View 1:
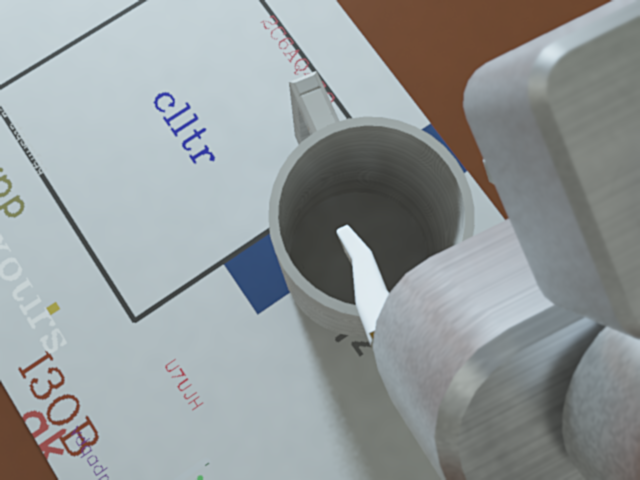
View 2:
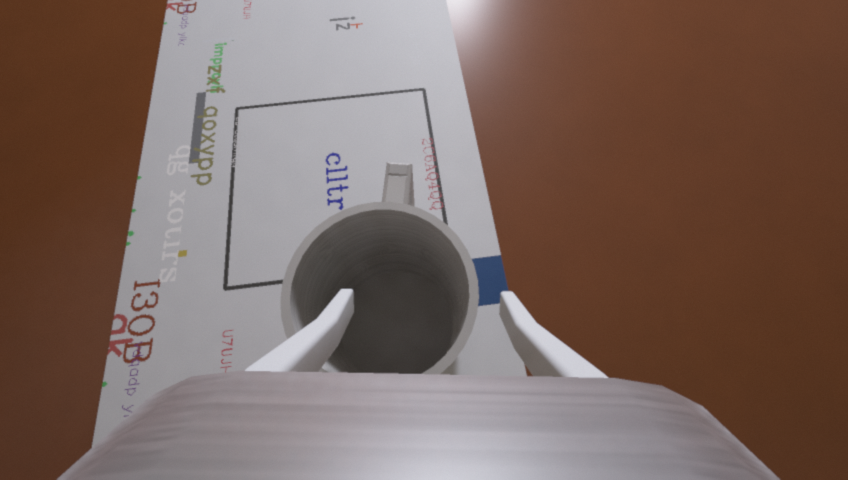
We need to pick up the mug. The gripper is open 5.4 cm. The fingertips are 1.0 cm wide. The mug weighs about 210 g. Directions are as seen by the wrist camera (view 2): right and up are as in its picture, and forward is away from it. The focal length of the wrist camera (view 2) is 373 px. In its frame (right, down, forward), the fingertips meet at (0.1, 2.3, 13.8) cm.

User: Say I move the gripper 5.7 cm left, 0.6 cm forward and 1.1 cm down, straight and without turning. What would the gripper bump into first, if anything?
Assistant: The mug
